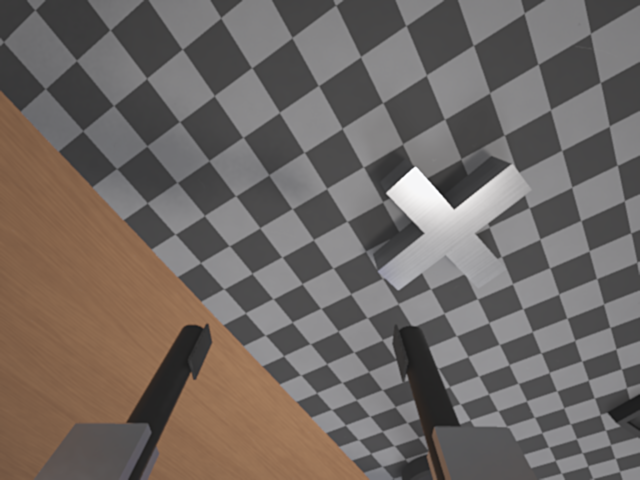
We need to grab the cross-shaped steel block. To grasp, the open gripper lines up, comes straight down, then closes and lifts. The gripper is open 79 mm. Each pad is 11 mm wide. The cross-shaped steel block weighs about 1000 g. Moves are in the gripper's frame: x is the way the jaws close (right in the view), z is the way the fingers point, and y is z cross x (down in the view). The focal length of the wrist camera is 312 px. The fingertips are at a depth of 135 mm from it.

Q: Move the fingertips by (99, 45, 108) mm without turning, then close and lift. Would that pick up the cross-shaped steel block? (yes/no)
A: no
